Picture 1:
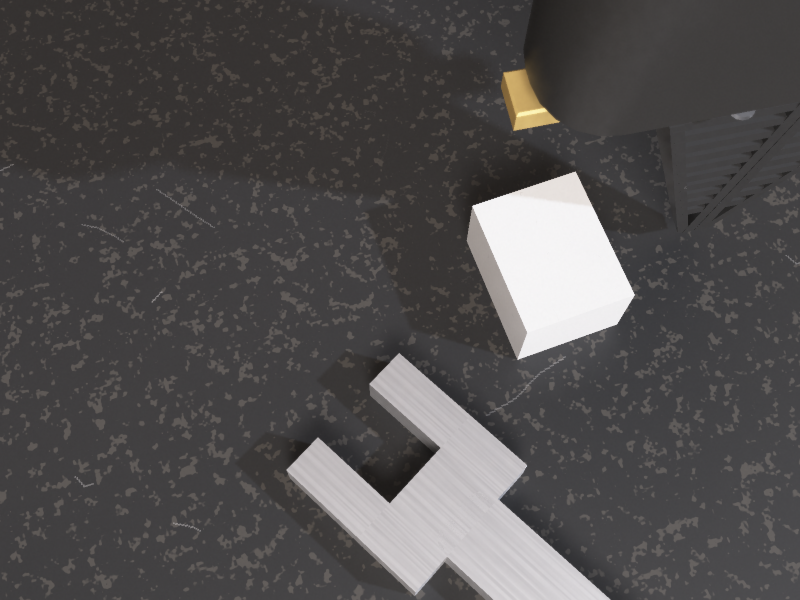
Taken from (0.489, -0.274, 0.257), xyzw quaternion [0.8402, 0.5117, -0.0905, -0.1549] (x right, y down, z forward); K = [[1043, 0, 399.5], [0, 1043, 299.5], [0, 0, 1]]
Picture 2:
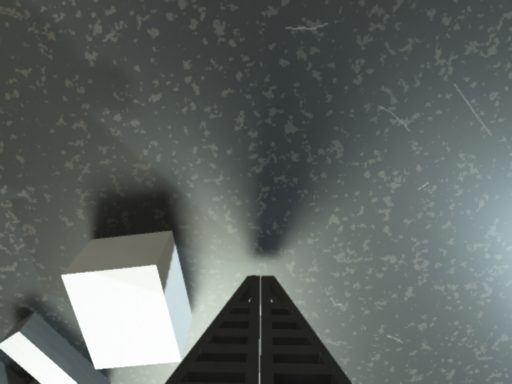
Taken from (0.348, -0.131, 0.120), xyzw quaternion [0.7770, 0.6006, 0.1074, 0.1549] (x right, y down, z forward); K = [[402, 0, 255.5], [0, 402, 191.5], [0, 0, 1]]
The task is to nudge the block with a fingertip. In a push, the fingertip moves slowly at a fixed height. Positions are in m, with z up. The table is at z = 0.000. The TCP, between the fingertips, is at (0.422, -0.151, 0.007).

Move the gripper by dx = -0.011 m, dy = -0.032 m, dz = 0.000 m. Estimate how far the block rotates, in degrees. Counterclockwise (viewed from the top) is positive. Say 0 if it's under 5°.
20
